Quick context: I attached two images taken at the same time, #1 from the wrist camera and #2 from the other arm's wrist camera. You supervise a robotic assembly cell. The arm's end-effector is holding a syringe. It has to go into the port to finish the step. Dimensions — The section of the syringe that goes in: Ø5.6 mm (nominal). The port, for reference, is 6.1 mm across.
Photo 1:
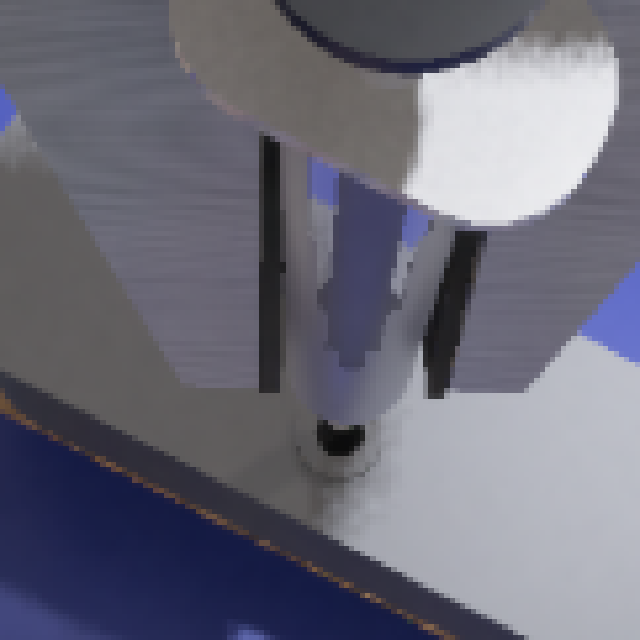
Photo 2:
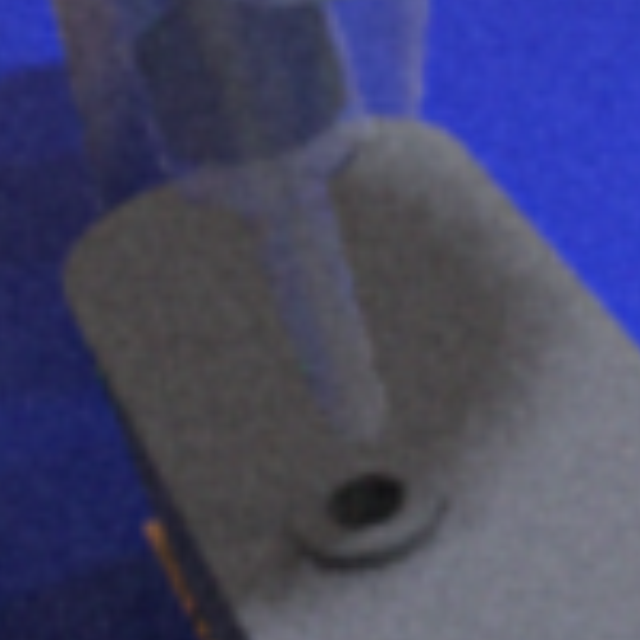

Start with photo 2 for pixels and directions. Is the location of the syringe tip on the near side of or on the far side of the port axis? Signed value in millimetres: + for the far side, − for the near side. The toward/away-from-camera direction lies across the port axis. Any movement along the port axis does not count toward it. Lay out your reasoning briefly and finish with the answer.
Photo 2: tip at (356, 423), port at (365, 501)
Photo 1: tip at (343, 411), port at (340, 433)
Let g be the gap along the axis, d the offset away from photo 2's camera, and s the offset to the right in photo 2
s ≈ 1.1 mm
In photo 2 it looks 5.4 mm out along the axis: 0.78 g + 0.62 d = 5.4
In photo 1 it looks -0.2 mm across the axis (right is positive): -0.91 d + 0.42 s = -0.2
Solving: g = 6.3 mm, d = 0.7 mm
=> +0.7
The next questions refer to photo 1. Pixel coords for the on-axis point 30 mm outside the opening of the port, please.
(353, 371)
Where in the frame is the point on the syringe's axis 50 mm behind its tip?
(361, 276)
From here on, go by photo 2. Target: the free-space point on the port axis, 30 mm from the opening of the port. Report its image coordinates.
(252, 148)
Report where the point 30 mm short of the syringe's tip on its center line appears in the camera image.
(234, 48)
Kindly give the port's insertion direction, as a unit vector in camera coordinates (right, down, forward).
[0.16, 0.72, 0.67]
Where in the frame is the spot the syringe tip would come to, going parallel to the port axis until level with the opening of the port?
(378, 491)
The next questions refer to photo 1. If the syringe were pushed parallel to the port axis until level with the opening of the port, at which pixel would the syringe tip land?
(340, 422)
